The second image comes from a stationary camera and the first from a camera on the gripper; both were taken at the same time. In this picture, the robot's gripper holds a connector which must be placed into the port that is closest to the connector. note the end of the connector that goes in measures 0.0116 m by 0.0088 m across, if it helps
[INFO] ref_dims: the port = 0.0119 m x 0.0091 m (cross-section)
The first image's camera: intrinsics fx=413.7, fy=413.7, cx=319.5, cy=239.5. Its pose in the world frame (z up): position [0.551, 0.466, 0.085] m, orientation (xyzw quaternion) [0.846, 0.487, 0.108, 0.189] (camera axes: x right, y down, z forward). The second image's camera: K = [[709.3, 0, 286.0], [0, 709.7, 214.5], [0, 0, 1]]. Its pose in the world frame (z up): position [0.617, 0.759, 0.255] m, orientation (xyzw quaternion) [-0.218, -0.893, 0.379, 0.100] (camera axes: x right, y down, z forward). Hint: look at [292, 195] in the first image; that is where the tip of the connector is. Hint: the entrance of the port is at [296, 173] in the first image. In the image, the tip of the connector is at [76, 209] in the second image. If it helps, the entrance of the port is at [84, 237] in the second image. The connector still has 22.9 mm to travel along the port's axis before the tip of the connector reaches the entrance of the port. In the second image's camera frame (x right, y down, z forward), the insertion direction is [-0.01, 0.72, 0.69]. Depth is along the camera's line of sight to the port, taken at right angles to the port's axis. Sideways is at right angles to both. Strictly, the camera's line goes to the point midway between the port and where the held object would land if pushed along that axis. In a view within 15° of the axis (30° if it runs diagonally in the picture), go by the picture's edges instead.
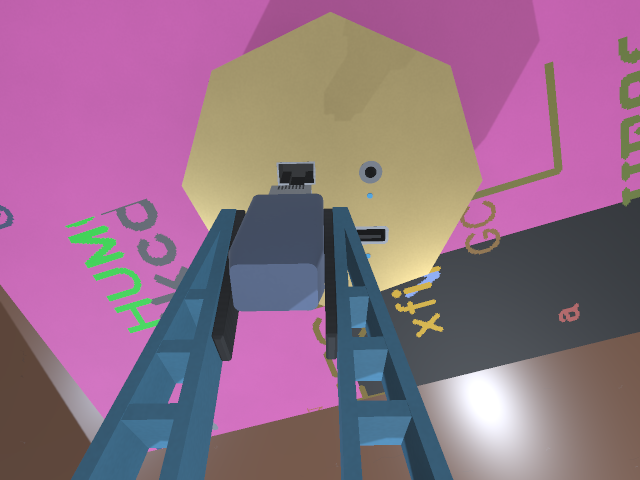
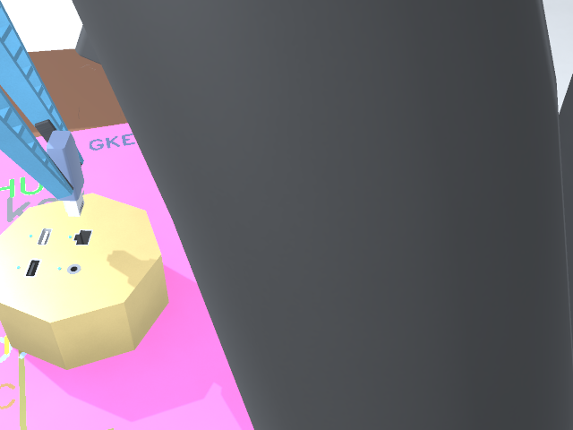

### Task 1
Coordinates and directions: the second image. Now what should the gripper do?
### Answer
It's lined up and straight, so push it straight in.
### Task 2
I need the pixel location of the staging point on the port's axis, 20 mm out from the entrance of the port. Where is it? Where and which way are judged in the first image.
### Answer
[292, 192]
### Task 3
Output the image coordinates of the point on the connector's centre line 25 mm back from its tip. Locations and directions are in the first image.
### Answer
[285, 229]
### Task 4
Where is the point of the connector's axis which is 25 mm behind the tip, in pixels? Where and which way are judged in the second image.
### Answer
[68, 177]
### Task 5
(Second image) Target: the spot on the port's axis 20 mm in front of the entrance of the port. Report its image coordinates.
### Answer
[77, 213]
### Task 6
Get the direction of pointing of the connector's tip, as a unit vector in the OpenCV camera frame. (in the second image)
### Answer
[-0.02, 0.72, 0.69]
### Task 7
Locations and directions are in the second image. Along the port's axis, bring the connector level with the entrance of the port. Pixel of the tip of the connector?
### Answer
[83, 237]
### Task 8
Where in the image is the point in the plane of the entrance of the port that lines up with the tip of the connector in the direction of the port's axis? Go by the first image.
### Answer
[296, 173]
